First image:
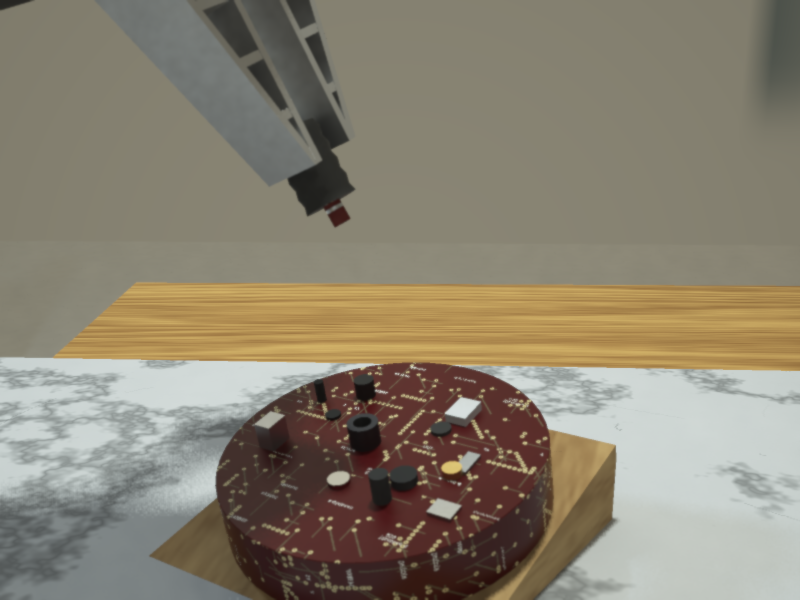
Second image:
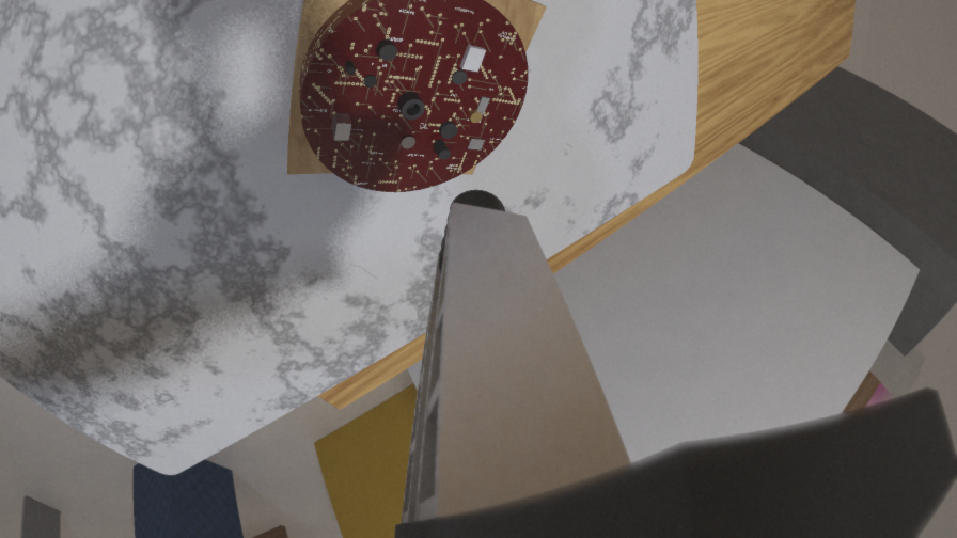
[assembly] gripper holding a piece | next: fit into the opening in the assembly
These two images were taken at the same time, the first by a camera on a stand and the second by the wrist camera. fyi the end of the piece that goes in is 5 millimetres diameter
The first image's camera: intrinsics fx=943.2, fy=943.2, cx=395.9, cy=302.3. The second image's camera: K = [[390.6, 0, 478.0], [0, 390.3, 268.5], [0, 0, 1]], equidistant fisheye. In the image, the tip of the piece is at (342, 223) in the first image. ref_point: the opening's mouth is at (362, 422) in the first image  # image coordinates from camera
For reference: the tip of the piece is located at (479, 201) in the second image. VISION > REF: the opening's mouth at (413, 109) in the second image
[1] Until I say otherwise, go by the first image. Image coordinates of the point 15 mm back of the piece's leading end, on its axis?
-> (314, 173)
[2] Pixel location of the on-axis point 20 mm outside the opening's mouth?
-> (351, 362)
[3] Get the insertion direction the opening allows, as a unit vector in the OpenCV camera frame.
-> [0.13, 0.89, 0.44]
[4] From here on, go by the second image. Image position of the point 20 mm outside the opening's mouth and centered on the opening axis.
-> (428, 136)
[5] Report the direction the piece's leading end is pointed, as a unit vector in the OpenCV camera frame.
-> [0.07, -0.67, 0.74]
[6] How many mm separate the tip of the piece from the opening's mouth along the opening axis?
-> 60.2 mm
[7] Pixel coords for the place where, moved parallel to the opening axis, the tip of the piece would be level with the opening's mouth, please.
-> (419, 98)
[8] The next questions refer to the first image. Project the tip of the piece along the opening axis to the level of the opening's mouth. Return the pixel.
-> (374, 413)
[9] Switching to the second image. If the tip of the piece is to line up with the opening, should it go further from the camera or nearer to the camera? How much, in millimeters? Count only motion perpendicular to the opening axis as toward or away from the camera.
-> Further, 3.3 mm
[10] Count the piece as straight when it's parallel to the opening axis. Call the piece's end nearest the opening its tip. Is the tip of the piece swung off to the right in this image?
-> Yes.
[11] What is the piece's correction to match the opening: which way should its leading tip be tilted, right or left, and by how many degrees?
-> Left, 20 degrees
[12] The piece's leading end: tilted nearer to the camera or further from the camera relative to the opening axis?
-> Further
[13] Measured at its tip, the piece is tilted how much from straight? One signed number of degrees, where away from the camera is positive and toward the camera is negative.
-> +22°
